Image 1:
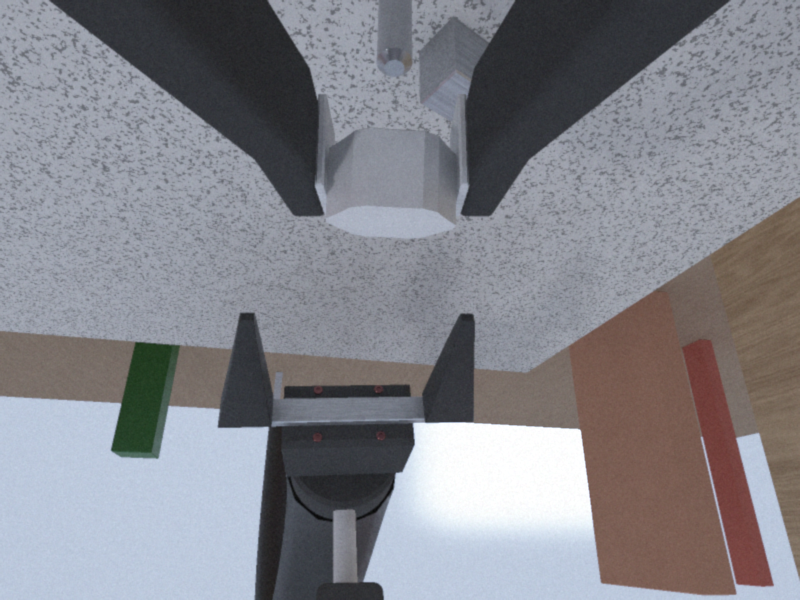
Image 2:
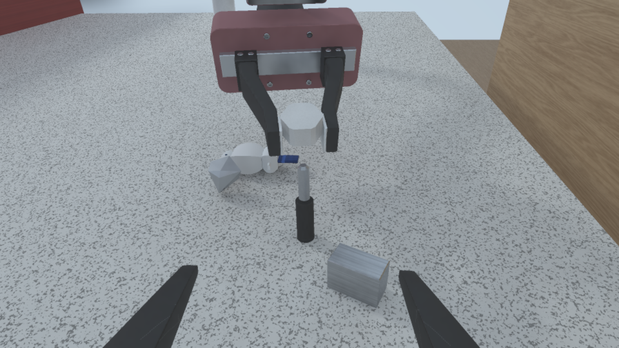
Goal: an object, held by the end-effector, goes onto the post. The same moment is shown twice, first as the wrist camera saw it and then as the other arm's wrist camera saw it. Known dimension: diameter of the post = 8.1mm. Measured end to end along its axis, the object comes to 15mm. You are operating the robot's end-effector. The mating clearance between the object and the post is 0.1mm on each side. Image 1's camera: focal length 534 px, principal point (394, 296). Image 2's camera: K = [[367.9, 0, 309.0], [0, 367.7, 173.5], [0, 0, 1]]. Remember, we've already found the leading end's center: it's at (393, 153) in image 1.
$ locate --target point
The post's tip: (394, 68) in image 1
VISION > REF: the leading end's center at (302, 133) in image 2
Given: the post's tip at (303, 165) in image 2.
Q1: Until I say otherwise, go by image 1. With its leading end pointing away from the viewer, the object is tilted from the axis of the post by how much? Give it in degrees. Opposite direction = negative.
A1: -18
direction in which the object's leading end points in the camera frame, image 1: [0.04, -0.99, 0.12]
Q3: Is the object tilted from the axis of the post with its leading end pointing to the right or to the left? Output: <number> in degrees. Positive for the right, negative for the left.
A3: 1
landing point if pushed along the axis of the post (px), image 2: (303, 165)
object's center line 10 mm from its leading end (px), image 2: (301, 121)
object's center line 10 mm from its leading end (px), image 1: (391, 200)
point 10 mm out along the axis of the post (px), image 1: (393, 102)
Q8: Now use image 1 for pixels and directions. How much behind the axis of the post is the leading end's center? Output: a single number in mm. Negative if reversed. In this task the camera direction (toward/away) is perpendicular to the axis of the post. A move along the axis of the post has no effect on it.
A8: -0.1
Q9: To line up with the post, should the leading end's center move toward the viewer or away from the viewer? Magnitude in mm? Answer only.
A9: away, 0.1 mm
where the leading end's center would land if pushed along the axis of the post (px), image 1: (394, 67)
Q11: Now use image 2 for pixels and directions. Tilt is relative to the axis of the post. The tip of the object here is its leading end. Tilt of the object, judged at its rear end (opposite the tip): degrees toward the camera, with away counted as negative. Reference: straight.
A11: 18°
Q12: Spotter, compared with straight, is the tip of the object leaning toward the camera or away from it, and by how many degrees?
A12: Away from the camera, 18°
